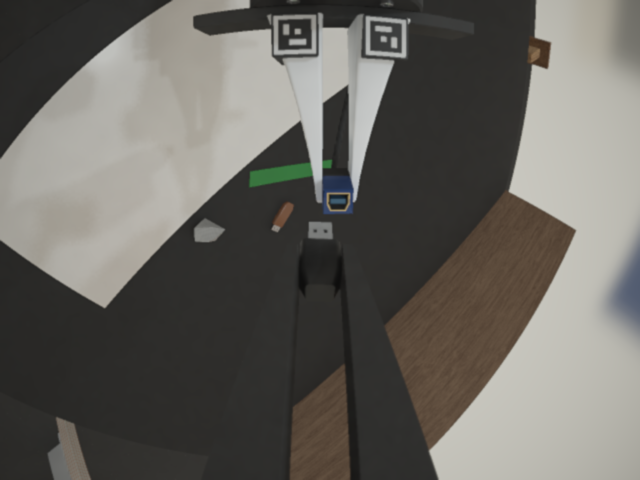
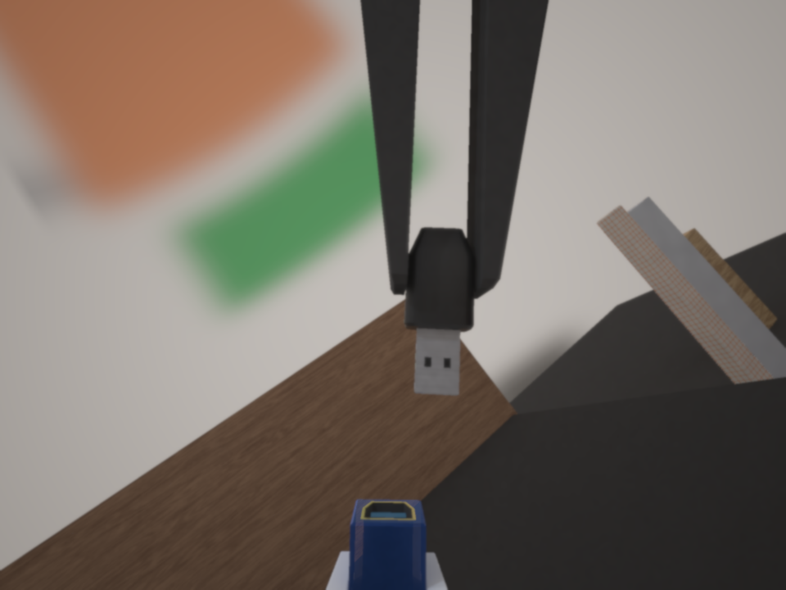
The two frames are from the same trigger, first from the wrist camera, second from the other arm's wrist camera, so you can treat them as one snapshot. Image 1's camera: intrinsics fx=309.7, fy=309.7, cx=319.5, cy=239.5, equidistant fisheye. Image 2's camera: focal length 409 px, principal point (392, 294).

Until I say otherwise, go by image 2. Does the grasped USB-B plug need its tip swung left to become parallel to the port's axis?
No
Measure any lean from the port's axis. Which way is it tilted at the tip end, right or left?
left
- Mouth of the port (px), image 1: (338, 202)
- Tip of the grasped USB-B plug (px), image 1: (319, 230)
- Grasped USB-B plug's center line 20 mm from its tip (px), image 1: (319, 267)
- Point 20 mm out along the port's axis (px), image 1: (342, 229)
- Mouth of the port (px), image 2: (388, 510)
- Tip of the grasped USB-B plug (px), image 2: (435, 392)
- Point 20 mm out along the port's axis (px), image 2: (390, 398)
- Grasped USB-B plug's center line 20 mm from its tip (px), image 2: (438, 288)
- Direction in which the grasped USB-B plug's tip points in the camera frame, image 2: [-0.05, 0.99, -0.15]
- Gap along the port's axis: 0.021 m
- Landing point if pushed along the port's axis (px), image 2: (435, 512)
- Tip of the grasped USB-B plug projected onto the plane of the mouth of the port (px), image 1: (318, 201)
